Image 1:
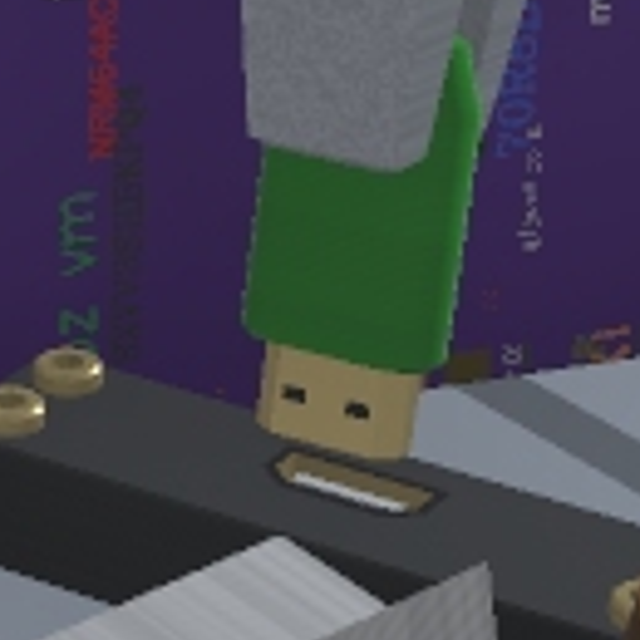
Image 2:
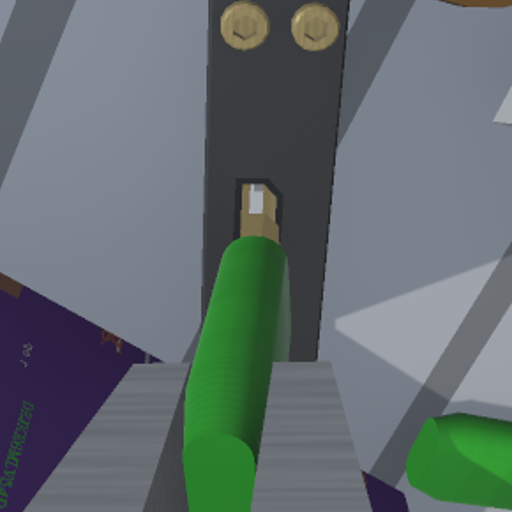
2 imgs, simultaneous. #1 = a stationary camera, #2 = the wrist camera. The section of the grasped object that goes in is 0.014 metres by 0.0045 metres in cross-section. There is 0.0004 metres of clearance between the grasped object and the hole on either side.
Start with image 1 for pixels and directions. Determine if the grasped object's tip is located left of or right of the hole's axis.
Left
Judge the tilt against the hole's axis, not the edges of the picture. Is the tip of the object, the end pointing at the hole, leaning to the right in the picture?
No
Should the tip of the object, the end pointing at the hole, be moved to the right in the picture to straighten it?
Yes
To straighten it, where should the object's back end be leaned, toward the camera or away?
It should be leaned toward the camera.
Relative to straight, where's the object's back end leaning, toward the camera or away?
It's leaning away from the camera.
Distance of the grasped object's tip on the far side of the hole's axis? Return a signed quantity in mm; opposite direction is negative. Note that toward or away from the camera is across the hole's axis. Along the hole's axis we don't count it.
0.1
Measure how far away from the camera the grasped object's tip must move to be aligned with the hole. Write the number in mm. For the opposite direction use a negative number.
-0.1
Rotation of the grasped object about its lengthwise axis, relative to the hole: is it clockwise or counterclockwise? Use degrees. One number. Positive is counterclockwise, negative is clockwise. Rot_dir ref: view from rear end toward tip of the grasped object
6.1
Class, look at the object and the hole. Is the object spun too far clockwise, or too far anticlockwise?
anticlockwise
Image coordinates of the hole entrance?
(349, 484)
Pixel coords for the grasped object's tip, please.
(329, 441)
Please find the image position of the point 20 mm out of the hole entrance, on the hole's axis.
(357, 284)
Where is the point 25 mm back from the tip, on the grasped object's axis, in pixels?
(366, 173)
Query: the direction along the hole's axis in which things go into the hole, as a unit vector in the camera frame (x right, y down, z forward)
[-0.01, 0.90, 0.43]
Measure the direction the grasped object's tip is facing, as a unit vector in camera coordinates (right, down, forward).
[-0.12, 0.95, 0.28]
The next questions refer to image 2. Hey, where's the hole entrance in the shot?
(257, 226)
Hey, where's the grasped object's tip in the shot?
(265, 253)
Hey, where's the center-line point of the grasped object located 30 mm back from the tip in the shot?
(234, 422)
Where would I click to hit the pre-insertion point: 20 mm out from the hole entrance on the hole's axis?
(268, 318)
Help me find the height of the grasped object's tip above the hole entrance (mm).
4.3 mm
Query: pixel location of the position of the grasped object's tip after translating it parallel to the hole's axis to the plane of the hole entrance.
(263, 236)
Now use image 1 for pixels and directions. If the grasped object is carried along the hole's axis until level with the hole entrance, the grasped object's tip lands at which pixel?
(327, 483)
